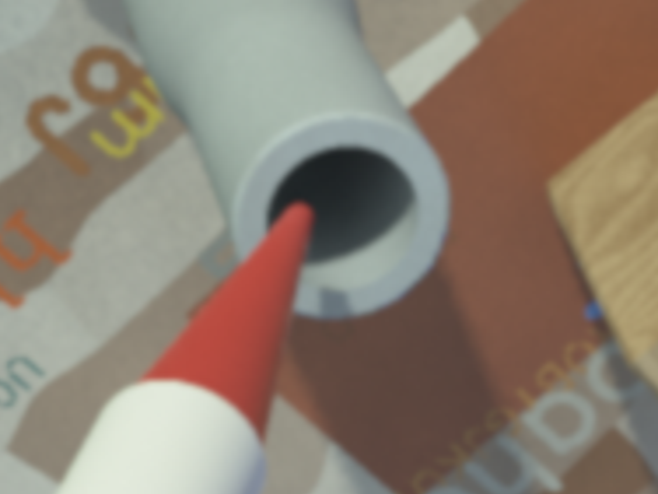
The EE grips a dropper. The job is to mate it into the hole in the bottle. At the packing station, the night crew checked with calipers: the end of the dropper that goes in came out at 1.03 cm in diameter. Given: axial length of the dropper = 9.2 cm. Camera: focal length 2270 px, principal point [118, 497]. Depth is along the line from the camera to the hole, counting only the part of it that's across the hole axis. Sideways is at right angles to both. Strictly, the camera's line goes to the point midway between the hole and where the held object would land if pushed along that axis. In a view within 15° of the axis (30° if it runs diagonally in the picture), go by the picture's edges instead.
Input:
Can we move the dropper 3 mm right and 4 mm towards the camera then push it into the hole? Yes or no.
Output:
No. That move goes the wrong way. Tilt the dropper's rear end 26° right, pivoting on its tip. Shift the dropper 3 mm right and 4 mm away from the camera. Then push it straight in.
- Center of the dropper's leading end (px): [300, 216]
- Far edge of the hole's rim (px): [371, 282]
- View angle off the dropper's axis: 34°
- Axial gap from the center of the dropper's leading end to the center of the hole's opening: 5 mm
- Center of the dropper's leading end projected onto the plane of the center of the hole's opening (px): [290, 194]
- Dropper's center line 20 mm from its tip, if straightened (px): [349, 324]
